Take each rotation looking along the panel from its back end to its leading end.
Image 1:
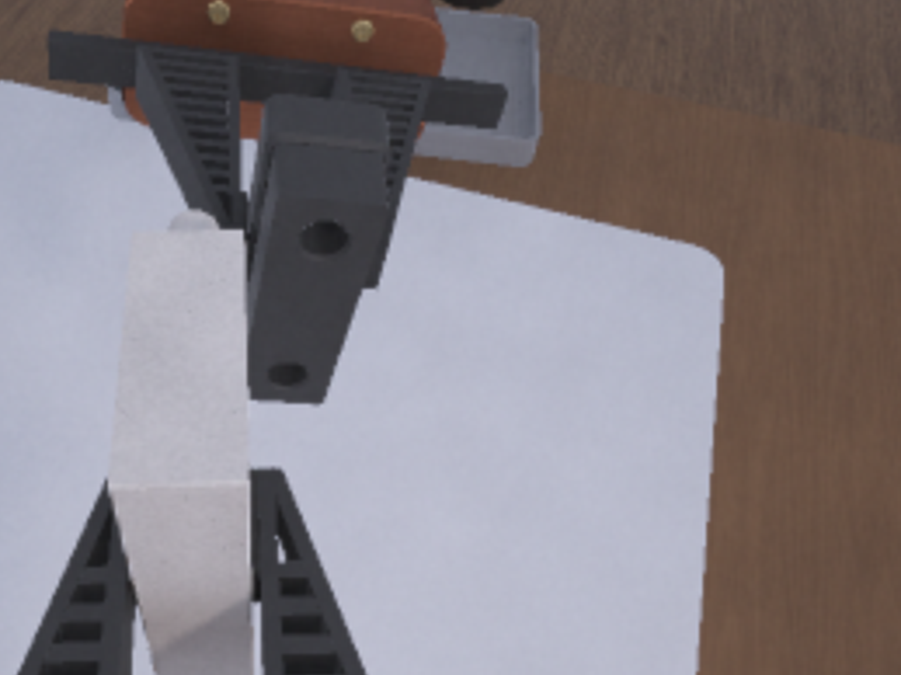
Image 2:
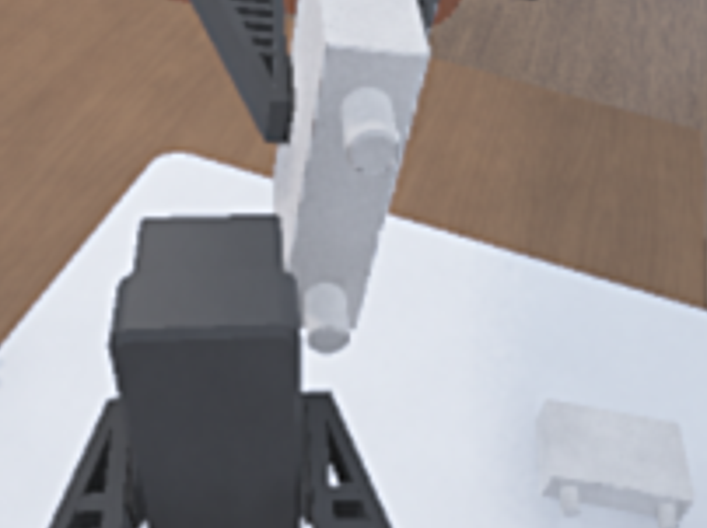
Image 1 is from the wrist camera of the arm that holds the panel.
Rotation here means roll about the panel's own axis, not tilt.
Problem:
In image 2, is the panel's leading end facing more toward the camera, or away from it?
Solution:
Toward
